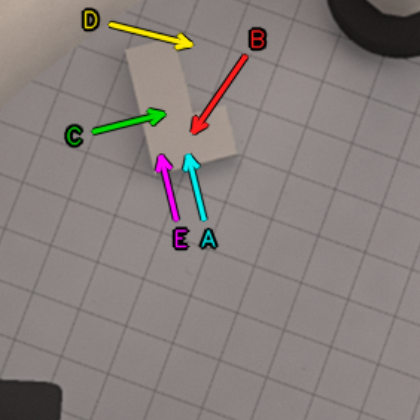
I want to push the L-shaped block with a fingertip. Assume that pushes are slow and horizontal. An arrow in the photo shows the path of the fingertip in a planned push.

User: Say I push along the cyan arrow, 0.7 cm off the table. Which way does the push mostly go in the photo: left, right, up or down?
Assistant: up

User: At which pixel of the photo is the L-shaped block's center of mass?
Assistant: (176, 112)

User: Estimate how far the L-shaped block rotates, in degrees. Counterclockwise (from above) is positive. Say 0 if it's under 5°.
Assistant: 0
